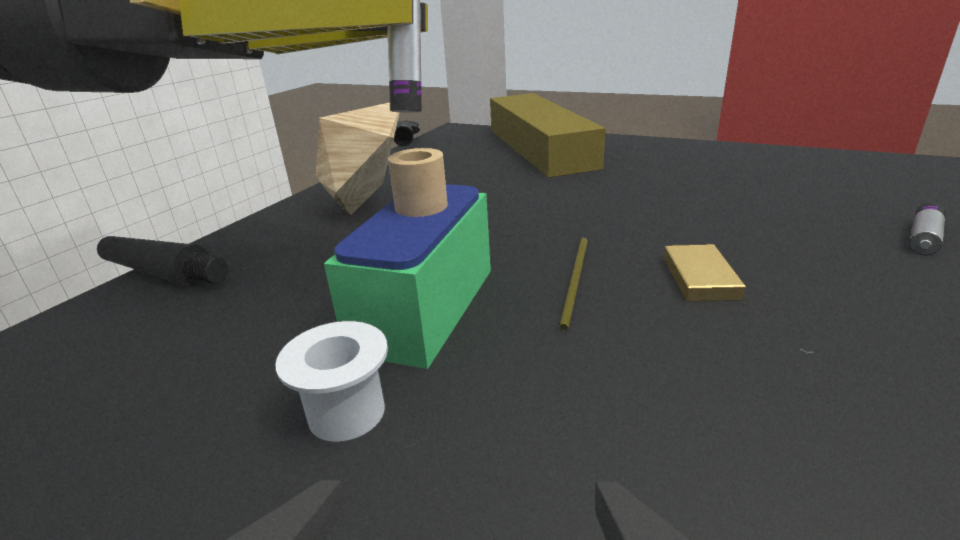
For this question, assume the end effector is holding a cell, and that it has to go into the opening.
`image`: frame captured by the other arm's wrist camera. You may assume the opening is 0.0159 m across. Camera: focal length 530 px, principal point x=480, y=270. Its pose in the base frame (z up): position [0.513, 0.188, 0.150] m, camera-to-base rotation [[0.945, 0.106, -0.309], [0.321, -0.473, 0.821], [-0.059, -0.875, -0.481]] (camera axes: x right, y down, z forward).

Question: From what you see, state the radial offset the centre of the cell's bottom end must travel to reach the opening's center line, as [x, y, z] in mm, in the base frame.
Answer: [-0.2, 4.5, 0.0]

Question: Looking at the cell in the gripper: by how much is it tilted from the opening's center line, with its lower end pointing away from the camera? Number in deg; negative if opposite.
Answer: -15

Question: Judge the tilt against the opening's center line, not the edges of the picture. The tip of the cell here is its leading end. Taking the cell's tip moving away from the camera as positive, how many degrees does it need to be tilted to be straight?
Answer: 15°

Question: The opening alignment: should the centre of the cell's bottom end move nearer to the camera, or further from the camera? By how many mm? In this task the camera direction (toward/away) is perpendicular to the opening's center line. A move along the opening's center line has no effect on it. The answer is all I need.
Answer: 4 mm further

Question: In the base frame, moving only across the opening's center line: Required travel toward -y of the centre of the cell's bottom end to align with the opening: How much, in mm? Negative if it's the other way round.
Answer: -4

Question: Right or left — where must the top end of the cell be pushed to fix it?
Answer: It must be pushed to the left.

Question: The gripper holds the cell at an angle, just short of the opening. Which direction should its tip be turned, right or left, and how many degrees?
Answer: Right, 6 degrees

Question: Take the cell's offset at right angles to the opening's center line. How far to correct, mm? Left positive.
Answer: -2 mm

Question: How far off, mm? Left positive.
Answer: 2 mm

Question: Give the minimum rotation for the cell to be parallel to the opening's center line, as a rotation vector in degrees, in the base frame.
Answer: [16, 2, 0]
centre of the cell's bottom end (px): x=405, y=111
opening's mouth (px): x=415, y=156
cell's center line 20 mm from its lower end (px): x=404, y=64
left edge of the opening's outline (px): x=398, y=157
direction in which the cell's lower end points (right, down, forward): [-0.01, 0.97, 0.22]
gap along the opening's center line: 22 mm
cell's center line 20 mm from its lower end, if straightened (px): x=400, y=64
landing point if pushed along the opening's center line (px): x=411, y=158
